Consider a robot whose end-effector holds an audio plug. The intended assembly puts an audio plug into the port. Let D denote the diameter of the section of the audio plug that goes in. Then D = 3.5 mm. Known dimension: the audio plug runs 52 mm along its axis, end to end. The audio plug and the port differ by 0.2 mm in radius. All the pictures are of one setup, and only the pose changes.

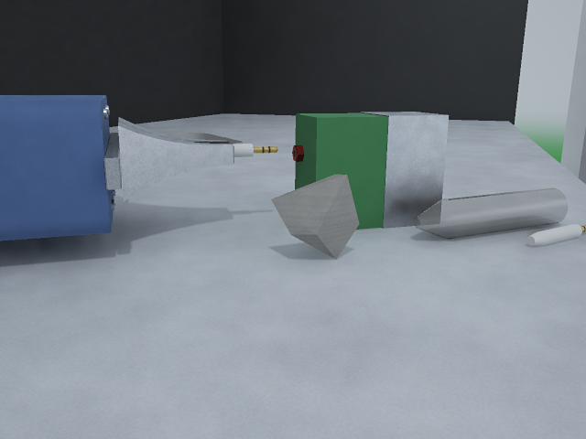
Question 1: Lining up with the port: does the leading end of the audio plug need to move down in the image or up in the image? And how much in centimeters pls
0.26 cm down
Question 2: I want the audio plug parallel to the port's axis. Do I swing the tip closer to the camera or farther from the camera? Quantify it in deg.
2° farther
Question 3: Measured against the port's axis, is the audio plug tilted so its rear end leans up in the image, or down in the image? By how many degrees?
0°
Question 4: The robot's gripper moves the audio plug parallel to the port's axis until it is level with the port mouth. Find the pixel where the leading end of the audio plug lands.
(293, 149)
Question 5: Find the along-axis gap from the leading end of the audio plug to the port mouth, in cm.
0.97

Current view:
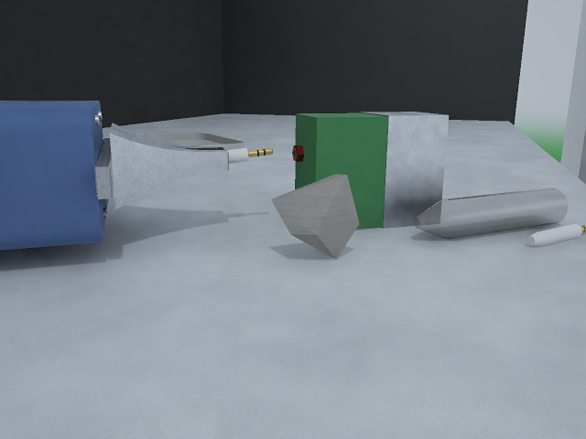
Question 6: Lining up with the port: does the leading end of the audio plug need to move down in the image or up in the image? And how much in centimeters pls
0.17 cm down
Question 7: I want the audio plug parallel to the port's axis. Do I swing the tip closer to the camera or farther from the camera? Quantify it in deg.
3° farther
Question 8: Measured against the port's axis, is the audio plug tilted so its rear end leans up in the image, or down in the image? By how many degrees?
5° down
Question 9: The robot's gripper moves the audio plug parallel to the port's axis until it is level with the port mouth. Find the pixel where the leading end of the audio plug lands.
(296, 150)
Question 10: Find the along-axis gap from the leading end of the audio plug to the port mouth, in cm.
1.36

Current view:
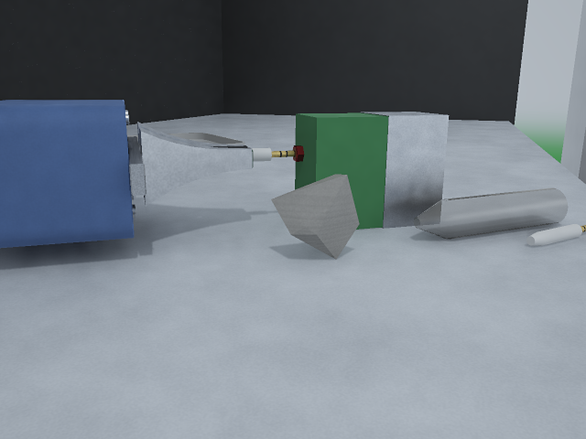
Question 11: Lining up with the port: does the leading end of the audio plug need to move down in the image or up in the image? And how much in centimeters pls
0.00 cm
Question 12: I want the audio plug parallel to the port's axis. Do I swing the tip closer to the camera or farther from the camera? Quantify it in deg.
0°
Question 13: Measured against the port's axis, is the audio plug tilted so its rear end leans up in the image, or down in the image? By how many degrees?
0°
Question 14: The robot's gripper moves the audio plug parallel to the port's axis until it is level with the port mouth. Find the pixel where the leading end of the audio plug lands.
(294, 153)
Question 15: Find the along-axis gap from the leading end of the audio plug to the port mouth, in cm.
0.02

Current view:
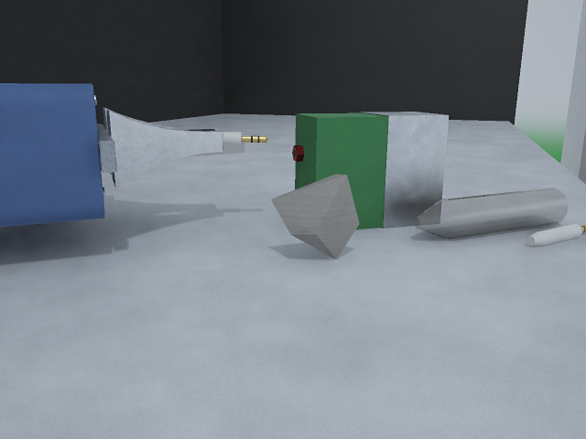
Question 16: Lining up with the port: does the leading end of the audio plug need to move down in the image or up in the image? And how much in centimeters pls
0.82 cm down
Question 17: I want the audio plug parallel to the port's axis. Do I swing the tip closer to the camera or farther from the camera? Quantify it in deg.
12° farther
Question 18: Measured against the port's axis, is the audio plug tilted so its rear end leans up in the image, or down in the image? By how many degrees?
2° up
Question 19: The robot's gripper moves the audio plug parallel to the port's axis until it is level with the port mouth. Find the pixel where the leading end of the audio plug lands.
(294, 138)
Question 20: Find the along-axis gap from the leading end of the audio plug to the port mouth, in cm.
1.58

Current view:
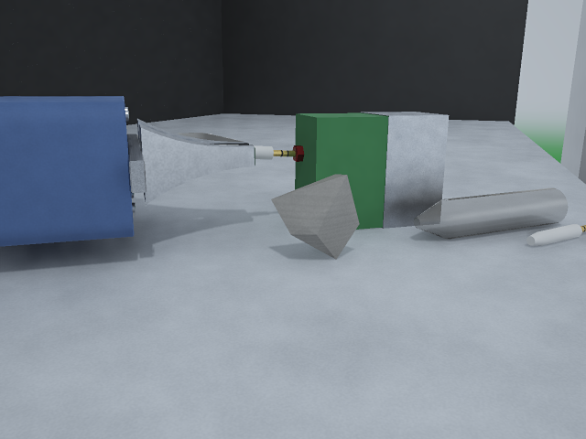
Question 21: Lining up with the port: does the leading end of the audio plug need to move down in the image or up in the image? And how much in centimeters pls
0.01 cm up
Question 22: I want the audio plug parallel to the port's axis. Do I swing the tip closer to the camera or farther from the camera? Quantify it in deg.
6° closer
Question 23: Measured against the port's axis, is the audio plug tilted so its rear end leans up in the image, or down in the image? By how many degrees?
3° up
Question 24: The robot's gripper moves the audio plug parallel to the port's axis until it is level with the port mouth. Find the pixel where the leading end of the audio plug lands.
(295, 153)
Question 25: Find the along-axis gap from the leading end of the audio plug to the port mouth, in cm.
0.03

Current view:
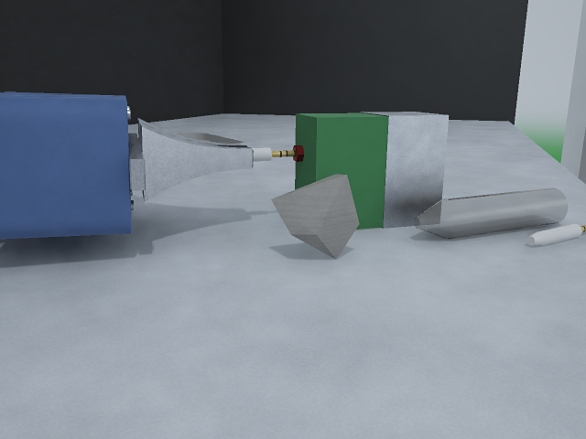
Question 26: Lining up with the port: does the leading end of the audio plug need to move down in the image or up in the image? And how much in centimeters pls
0.01 cm down
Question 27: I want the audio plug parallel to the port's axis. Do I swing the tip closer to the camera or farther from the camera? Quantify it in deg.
0°
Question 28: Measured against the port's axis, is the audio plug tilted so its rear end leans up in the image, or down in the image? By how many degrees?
0°
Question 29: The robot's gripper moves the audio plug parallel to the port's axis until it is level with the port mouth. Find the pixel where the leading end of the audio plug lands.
(294, 153)
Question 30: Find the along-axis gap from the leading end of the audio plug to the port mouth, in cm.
0.02

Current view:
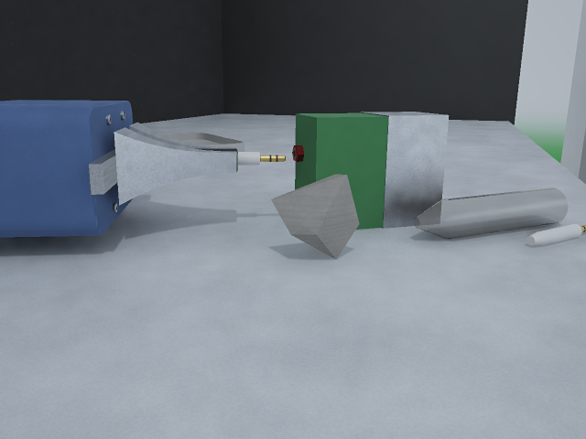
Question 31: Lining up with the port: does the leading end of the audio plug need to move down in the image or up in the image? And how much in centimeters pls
0.25 cm up
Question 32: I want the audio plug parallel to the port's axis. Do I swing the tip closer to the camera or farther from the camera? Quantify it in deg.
11° farther
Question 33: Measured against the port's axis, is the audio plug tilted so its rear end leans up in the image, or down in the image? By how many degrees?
2° up
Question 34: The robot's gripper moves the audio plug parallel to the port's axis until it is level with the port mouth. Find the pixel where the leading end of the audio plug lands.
(298, 158)
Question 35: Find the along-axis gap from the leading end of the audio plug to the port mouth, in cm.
0.73

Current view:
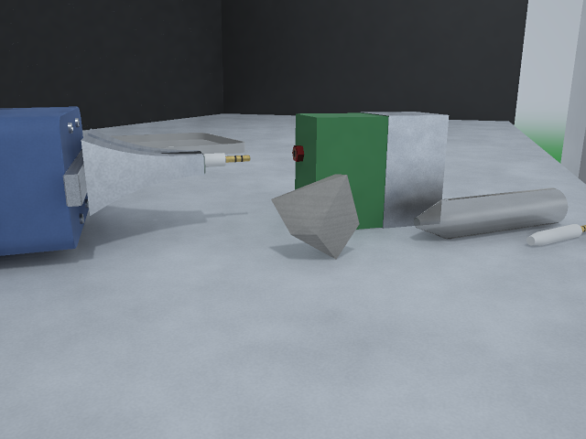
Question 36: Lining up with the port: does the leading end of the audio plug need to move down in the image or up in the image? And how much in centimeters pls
0.16 cm up
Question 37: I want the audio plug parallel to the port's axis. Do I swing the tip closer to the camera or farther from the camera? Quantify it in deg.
1° farther
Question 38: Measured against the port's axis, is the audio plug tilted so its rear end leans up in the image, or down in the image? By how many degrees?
1° down
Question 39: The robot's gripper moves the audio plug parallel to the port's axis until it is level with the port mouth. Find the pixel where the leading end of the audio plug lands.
(293, 156)
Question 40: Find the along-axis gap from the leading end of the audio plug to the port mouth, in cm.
2.49
